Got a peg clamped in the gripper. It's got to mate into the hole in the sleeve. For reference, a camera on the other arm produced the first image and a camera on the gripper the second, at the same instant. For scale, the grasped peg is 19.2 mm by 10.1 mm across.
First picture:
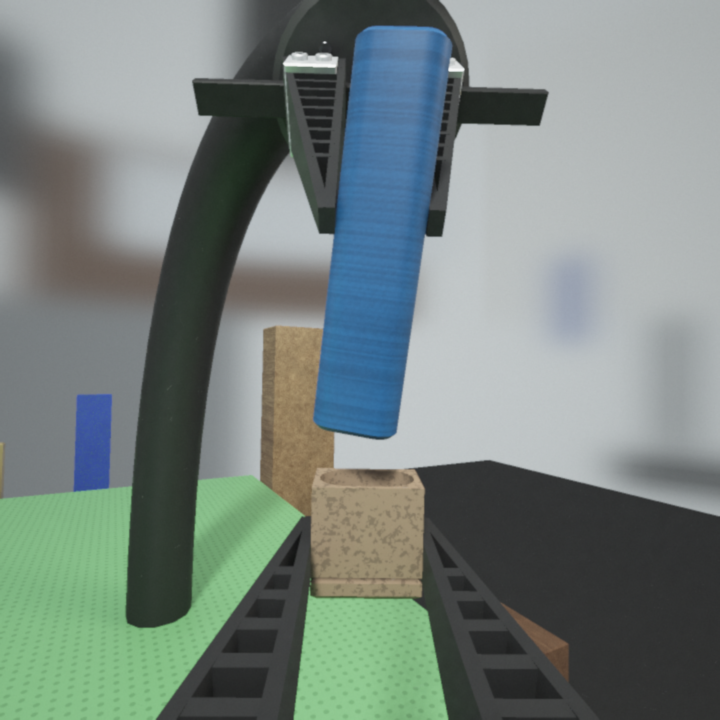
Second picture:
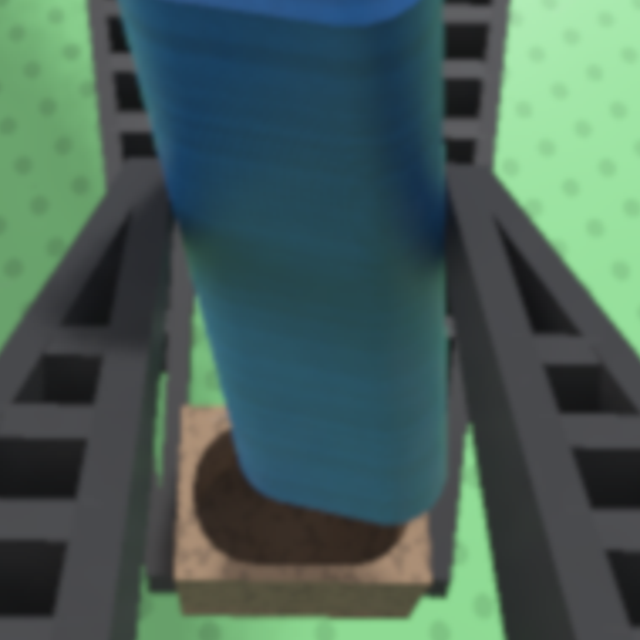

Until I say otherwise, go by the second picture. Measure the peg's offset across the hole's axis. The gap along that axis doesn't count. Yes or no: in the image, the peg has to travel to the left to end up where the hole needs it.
Yes

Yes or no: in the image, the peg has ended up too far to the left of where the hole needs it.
No

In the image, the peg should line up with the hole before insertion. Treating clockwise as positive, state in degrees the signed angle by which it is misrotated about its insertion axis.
+12°

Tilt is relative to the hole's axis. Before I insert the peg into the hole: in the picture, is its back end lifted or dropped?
Lifted

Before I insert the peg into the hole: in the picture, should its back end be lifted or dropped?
Dropped

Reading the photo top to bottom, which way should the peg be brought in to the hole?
Toward the bottom

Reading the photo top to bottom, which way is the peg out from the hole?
Toward the top

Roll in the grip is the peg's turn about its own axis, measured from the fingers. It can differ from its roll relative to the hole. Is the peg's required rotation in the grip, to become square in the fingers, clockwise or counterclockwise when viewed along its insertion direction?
Counterclockwise

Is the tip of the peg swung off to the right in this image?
Yes.

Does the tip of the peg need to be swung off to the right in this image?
No.
